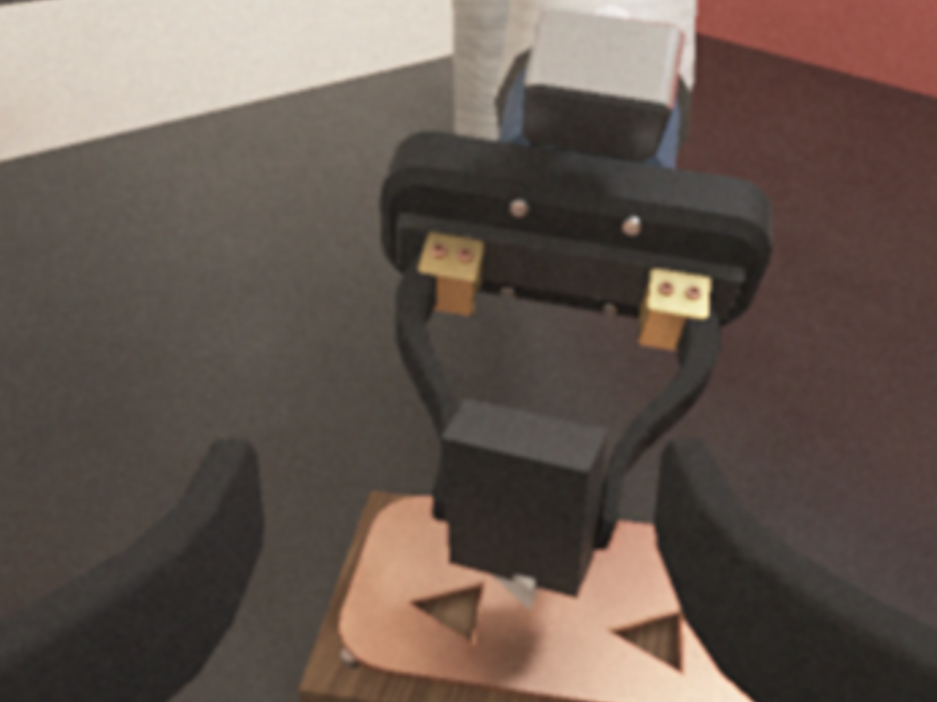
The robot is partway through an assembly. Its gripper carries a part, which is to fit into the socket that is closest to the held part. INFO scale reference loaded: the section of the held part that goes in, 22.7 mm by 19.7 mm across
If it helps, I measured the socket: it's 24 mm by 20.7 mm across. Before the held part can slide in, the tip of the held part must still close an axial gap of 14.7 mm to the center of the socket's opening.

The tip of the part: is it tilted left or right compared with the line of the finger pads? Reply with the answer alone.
right
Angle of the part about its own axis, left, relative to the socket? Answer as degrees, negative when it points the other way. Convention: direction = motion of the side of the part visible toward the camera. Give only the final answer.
+13
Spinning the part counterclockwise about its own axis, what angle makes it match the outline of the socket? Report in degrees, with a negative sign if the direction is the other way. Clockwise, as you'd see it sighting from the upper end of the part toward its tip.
+13
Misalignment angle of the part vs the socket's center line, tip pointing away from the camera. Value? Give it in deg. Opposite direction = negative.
+3
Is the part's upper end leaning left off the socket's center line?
yes
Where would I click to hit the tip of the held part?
(521, 576)
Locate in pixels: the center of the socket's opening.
(454, 606)
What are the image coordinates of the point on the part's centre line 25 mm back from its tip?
(522, 512)
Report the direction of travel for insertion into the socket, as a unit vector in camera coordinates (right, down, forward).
[-0.04, 0.74, 0.67]
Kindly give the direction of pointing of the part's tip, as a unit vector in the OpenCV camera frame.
[0.03, 0.71, 0.71]
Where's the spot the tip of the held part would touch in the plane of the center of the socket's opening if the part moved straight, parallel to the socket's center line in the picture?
(516, 612)
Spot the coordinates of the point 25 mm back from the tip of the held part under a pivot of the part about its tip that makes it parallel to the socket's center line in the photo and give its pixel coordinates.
(529, 508)
